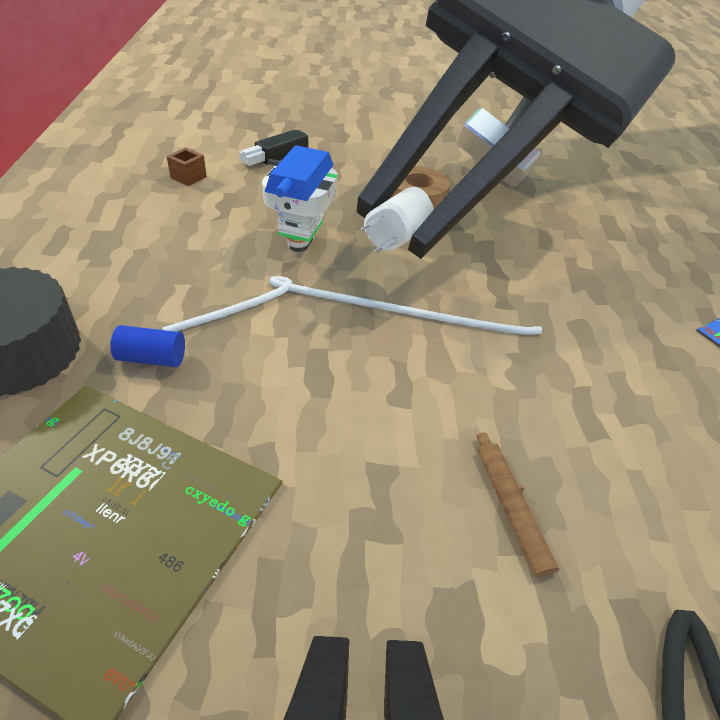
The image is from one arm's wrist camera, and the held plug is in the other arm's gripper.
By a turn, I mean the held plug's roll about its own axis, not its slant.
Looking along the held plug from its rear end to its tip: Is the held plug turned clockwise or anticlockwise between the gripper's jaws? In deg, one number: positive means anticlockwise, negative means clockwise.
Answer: 27.8
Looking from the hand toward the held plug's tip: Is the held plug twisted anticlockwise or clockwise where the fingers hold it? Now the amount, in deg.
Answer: Anticlockwise, 27.8°
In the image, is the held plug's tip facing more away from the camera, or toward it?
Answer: Toward
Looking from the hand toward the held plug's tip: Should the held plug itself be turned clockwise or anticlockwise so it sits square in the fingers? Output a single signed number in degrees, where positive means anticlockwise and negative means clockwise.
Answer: -27.8
